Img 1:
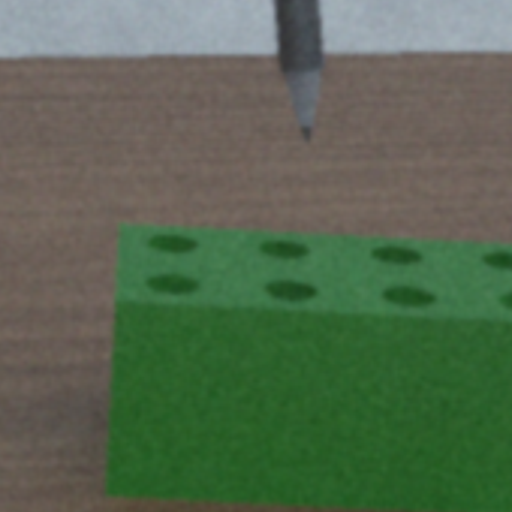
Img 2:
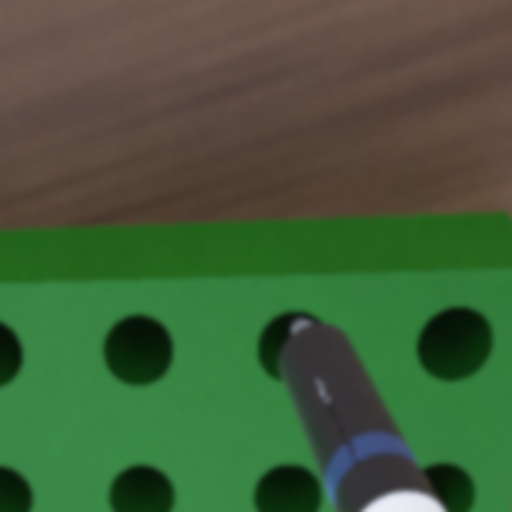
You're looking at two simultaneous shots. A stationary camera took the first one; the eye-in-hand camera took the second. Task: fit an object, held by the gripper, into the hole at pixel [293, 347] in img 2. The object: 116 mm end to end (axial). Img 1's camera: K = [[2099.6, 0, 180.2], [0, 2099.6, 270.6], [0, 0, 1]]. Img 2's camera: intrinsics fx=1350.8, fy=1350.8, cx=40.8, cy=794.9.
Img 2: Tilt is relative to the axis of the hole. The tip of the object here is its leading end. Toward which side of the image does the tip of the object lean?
Left
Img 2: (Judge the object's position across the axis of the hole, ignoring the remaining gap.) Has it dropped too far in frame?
No
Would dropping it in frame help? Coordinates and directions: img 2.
Yes
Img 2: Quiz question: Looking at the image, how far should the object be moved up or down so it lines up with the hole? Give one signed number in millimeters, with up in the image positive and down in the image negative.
-12.6 mm
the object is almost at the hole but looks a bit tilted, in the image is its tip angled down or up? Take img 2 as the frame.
its tip is angled up.
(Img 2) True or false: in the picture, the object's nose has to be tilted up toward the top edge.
False
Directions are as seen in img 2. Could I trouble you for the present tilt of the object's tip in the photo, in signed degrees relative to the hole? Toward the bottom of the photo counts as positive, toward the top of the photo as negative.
-3.2°
